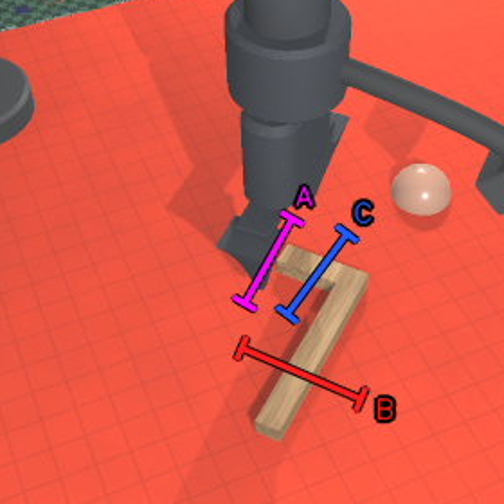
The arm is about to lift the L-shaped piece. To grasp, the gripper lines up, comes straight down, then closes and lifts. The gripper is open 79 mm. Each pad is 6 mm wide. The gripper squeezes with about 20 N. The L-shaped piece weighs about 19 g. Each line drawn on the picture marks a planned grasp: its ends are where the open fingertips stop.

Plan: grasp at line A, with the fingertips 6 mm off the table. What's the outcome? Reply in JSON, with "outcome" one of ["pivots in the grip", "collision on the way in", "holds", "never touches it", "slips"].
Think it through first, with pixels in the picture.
Open fingertips: (244, 303) and (292, 218)
Way in: clear.
Between the pads: nothing. They close 4 mm to the side of it.
Answer: {"outcome": "never touches it"}
